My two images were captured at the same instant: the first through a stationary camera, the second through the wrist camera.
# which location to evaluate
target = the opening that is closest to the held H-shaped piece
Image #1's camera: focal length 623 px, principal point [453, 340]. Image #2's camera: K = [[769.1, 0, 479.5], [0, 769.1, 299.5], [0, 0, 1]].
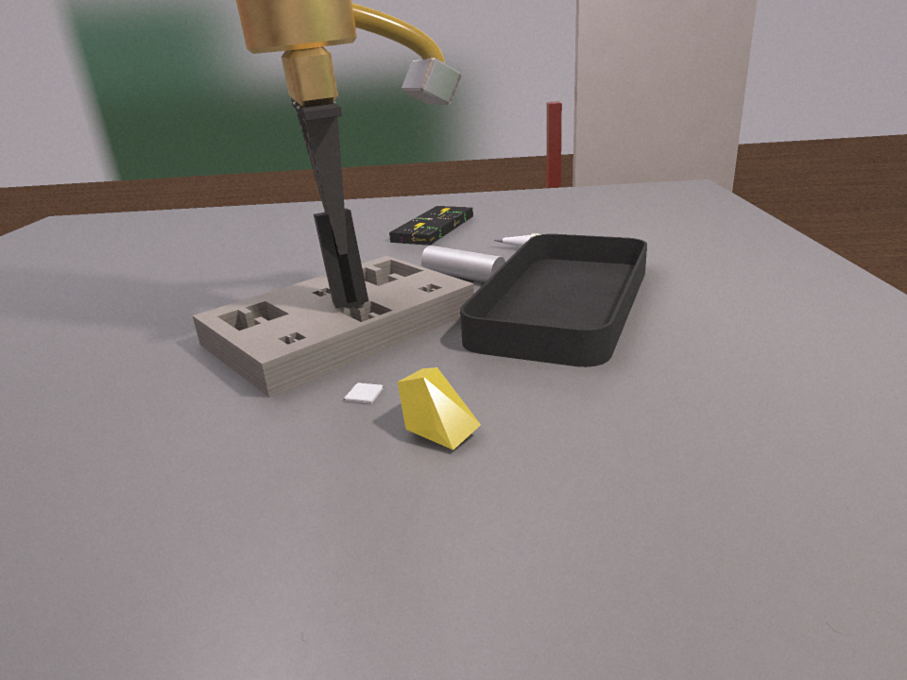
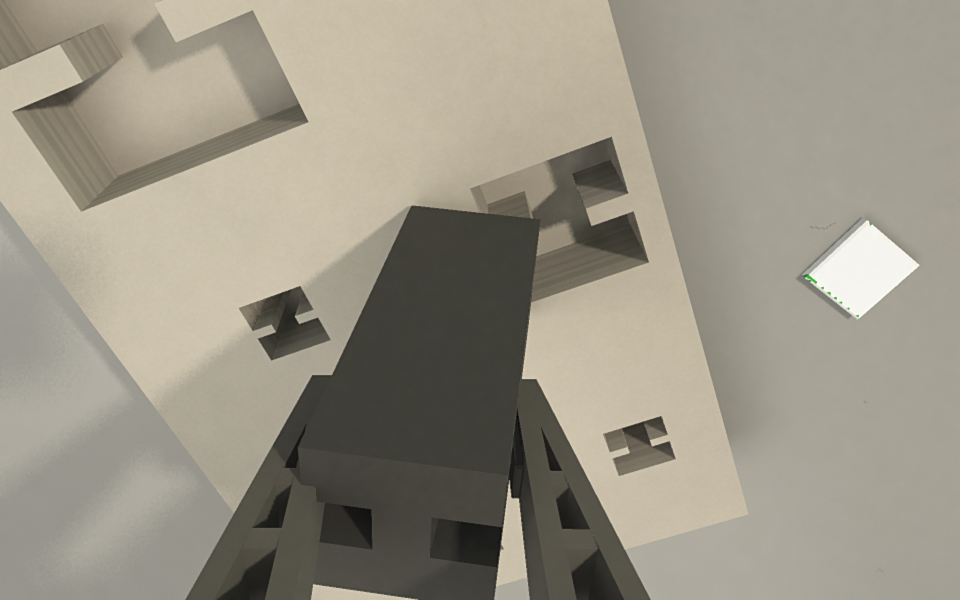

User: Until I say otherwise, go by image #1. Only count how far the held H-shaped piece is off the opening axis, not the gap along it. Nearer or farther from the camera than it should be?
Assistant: farther
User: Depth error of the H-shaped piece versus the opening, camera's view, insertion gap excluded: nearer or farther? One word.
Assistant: farther
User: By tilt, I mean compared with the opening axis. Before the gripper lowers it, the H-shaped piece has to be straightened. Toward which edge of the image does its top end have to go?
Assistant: Right
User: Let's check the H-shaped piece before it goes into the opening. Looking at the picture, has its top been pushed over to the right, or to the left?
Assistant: Left
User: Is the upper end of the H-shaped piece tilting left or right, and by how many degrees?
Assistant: Left, 4 degrees
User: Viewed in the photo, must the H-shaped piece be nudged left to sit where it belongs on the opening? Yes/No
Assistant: No
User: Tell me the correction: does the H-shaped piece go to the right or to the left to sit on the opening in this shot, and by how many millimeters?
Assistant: To the right, 11.1 millimeters
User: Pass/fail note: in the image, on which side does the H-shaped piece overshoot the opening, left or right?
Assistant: Left
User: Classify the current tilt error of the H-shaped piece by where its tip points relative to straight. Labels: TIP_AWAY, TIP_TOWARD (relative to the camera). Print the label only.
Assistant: TIP_TOWARD
